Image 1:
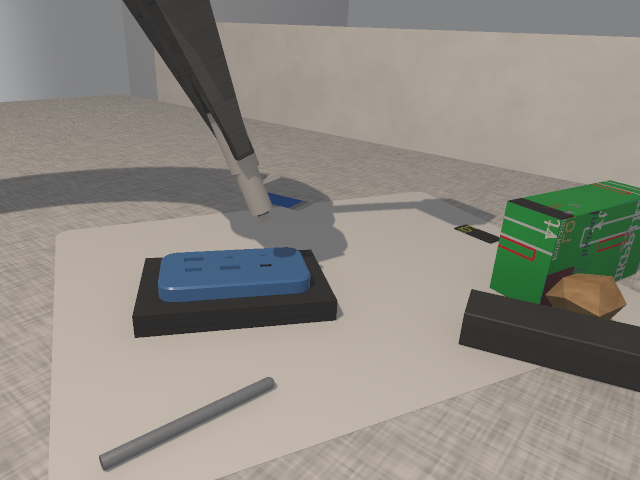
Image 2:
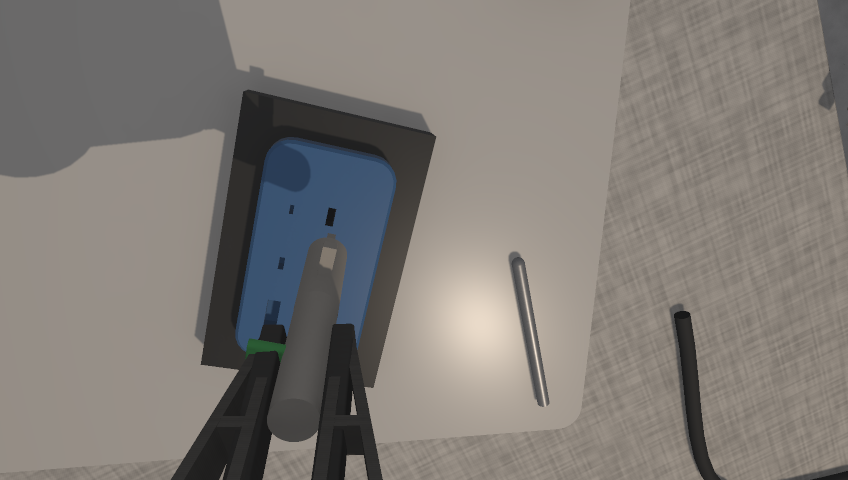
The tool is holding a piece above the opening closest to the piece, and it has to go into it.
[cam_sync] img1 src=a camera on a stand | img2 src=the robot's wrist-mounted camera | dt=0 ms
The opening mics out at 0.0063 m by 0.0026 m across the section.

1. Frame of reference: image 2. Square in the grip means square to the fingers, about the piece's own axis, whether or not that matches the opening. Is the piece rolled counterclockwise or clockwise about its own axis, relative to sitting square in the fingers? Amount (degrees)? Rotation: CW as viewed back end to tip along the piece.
clockwise, 15°
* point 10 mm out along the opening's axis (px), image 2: (330, 225)
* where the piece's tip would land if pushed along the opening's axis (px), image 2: (330, 217)
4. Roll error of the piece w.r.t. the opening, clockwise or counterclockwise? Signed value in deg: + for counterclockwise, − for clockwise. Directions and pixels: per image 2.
0
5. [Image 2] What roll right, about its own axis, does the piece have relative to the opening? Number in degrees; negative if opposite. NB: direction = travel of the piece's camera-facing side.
0
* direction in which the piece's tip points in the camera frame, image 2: [0.00, -0.60, 0.80]
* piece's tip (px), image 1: (265, 220)
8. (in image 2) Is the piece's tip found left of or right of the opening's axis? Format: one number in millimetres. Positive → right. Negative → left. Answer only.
0.0
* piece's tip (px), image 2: (330, 241)
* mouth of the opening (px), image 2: (330, 217)
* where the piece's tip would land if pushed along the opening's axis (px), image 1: (265, 265)
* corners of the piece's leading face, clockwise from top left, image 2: (327, 232), (336, 234), (332, 250), (324, 248)
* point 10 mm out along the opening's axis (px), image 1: (266, 248)
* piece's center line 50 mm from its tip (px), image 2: (302, 378)
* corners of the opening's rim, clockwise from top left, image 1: (259, 264), (271, 264), (271, 266), (260, 266)
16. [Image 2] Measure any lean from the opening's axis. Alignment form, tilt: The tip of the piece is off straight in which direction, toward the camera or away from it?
The tip is off straight by 20° toward the camera.
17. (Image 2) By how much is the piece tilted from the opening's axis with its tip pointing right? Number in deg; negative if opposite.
6
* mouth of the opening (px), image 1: (265, 265)
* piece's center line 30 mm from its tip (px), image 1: (245, 168)
